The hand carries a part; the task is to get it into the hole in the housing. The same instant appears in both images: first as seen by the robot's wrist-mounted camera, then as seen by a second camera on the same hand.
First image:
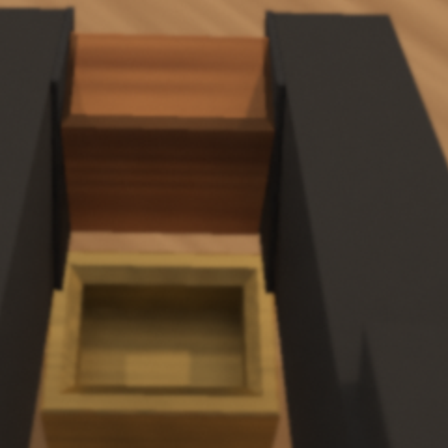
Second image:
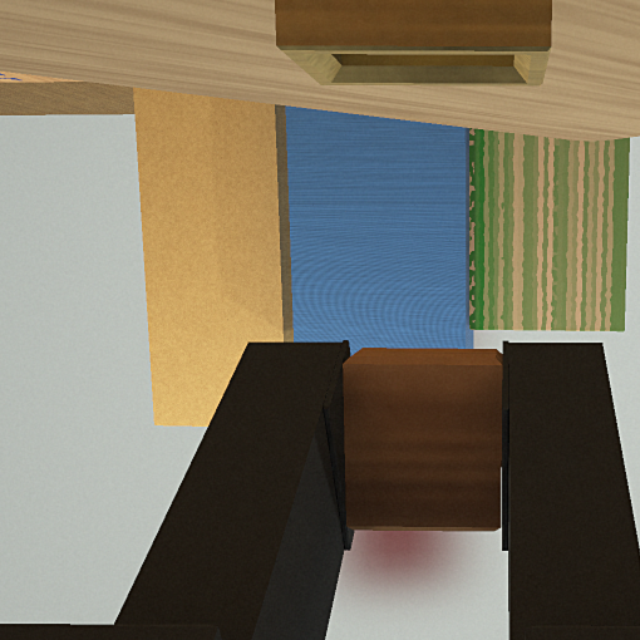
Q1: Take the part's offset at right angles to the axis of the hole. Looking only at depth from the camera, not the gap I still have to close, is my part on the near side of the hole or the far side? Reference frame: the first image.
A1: It's on the far side.
